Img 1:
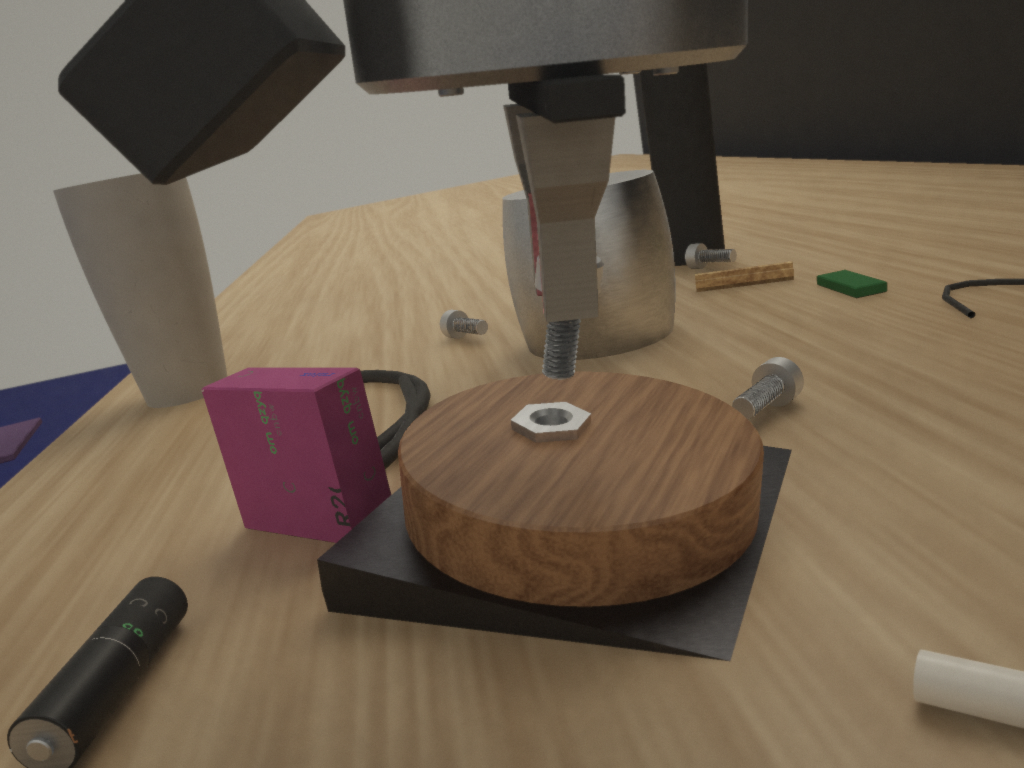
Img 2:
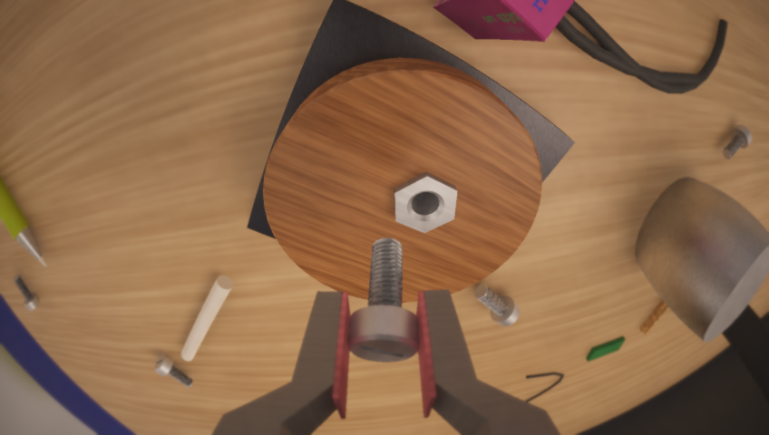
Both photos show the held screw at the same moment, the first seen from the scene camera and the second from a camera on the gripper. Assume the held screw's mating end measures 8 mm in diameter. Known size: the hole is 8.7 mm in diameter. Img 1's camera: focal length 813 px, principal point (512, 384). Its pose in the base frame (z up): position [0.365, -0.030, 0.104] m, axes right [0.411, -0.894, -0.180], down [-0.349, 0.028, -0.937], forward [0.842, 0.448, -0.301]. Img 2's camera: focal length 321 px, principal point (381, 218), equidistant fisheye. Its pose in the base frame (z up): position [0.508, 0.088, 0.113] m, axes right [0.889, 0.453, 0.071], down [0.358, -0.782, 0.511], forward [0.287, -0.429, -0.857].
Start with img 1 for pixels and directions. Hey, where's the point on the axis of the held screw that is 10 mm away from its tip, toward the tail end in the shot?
(562, 334)

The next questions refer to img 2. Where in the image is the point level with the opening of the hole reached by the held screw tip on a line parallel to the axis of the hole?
(386, 209)

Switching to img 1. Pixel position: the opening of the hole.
(551, 416)

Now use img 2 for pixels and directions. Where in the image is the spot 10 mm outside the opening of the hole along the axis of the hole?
(429, 228)

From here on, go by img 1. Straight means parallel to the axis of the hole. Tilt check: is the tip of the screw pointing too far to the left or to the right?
left

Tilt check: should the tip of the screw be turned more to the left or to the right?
right

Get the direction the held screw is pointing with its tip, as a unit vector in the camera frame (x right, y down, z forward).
[-0.08, 0.91, 0.40]

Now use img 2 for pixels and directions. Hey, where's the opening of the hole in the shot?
(425, 206)

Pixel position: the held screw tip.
(387, 246)

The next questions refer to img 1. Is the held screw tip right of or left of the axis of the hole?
right

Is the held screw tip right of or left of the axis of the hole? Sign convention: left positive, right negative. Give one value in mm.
-2

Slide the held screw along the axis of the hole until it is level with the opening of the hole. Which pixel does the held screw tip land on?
(559, 435)

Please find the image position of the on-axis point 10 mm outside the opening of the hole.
(550, 381)

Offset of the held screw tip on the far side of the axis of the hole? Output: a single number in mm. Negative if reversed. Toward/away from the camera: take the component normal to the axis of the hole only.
-12

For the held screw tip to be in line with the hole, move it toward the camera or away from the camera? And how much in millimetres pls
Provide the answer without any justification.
away, 12 mm

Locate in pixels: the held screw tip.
(558, 373)

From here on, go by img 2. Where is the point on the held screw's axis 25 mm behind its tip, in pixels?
(383, 335)
